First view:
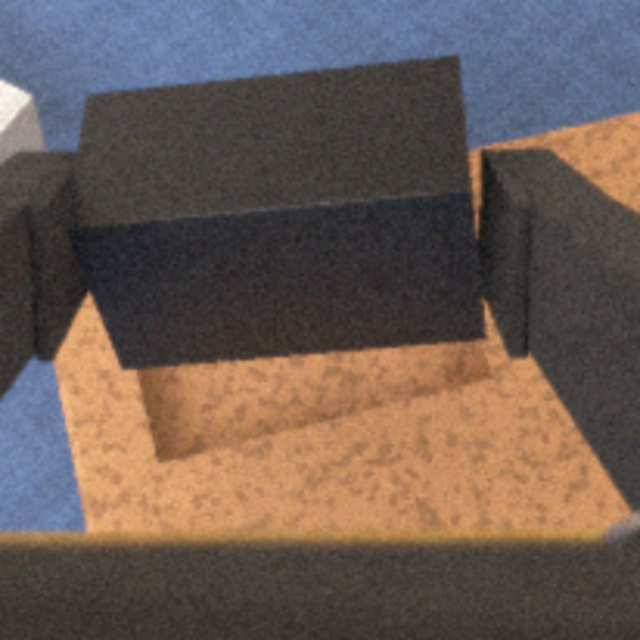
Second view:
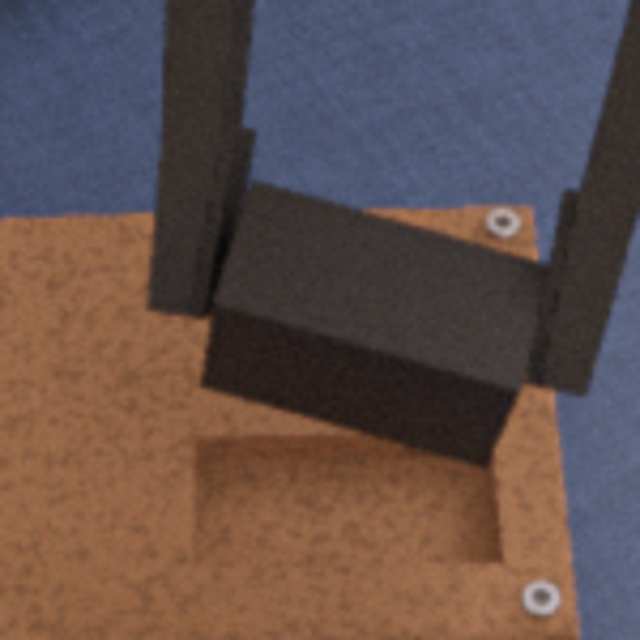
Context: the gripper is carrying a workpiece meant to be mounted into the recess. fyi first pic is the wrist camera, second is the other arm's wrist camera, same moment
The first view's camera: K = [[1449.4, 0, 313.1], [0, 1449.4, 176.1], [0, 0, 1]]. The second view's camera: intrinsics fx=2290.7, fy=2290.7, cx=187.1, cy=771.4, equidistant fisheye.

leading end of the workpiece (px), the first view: [303, 287]
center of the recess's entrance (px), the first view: [304, 341]
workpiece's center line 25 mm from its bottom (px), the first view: [267, 140]
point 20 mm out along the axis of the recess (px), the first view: [305, 266]
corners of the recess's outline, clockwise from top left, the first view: [120, 306], [437, 230], [494, 377], [158, 464]
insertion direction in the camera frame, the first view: [-0.01, 0.56, 0.83]
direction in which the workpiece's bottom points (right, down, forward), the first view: [0.15, 0.68, 0.72]
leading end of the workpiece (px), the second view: [360, 367]
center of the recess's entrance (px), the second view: [346, 498]
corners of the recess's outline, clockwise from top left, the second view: [193, 437], [491, 432], [503, 563], [193, 568]
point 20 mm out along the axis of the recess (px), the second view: [348, 419]
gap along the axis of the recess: 25.0 mm
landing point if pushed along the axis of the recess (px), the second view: [356, 468]
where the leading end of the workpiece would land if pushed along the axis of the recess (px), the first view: [303, 380]
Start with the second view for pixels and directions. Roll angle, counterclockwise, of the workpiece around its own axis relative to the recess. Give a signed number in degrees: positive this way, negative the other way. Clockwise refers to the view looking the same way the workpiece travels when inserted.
-15
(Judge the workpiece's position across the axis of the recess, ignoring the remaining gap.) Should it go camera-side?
Yes.
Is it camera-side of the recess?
No.
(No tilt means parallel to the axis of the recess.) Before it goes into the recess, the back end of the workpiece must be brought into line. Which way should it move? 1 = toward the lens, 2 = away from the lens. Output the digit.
2
